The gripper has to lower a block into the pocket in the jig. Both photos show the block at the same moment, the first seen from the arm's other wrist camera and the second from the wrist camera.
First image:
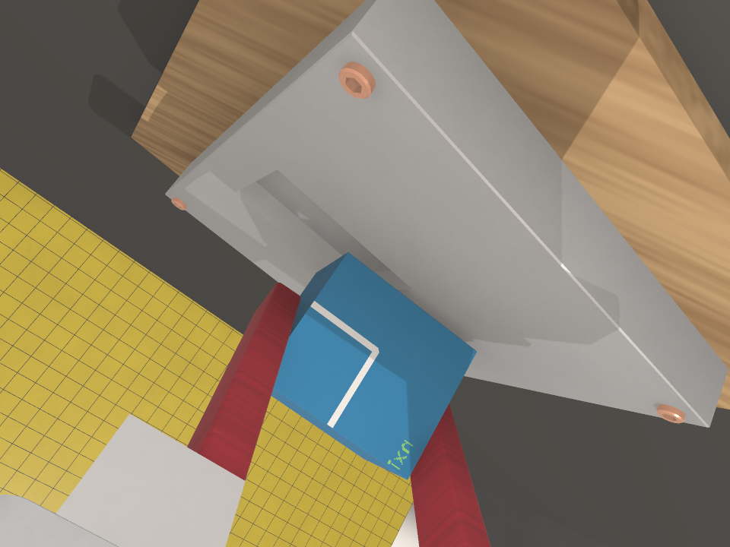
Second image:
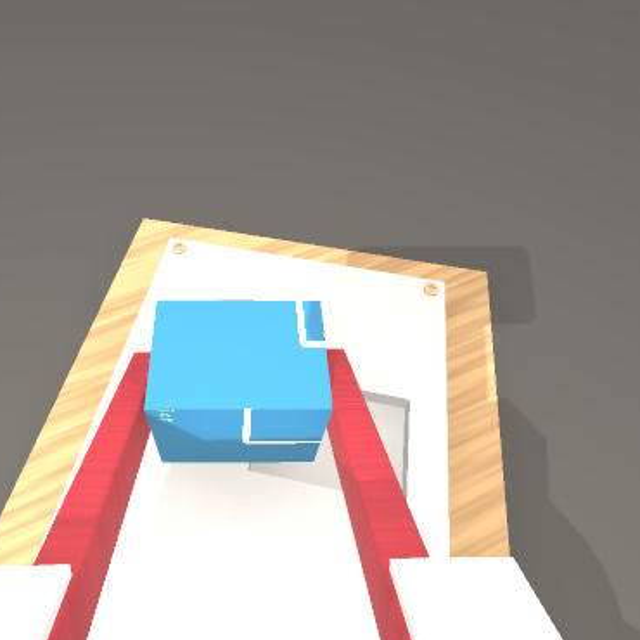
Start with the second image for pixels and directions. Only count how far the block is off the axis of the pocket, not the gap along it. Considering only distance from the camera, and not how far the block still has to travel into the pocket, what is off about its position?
It is too far from the camera

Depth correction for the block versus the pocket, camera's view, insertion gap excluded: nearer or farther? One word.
nearer

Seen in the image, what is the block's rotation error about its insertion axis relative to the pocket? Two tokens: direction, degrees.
anticlockwise 13

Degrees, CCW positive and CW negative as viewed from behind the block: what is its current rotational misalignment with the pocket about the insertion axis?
13°

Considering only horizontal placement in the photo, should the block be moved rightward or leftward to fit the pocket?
It should be moved rightward.

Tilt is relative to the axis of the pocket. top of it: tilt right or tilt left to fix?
left

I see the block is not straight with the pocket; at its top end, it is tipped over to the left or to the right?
It is tipped to the right.
